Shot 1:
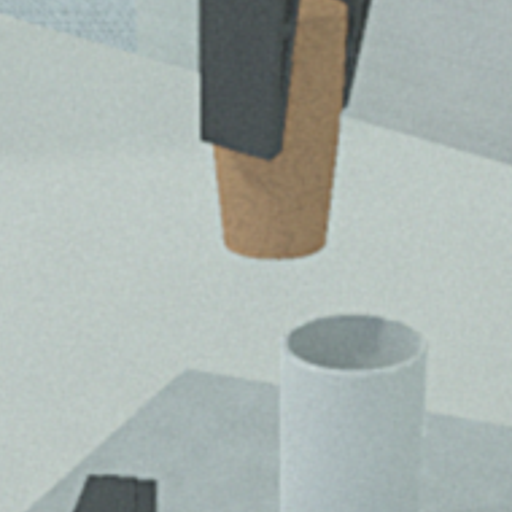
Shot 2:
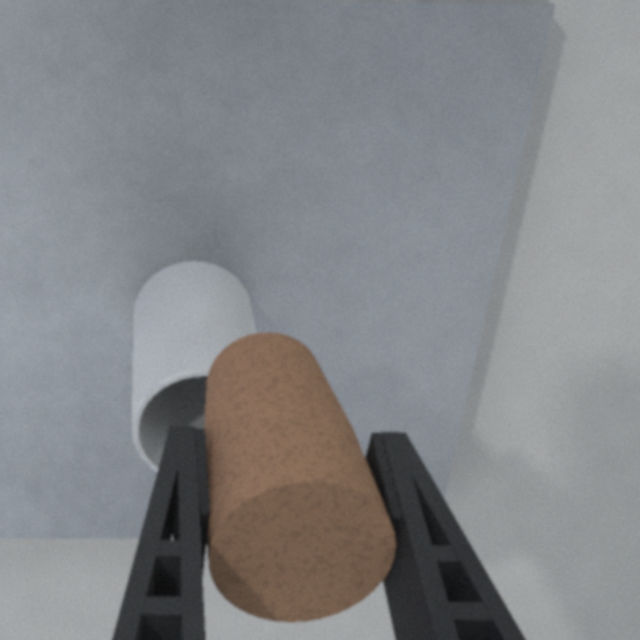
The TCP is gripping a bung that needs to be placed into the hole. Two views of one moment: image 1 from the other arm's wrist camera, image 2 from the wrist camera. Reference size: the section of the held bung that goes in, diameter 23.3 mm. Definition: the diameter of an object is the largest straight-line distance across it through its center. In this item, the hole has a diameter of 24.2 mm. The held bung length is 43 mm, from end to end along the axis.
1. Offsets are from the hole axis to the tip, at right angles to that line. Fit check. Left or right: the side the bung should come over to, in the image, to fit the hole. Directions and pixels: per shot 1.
Right

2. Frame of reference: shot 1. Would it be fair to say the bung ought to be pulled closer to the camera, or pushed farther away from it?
pulled

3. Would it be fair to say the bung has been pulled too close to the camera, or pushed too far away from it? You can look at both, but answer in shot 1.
pushed

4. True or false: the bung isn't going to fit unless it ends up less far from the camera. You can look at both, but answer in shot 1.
True
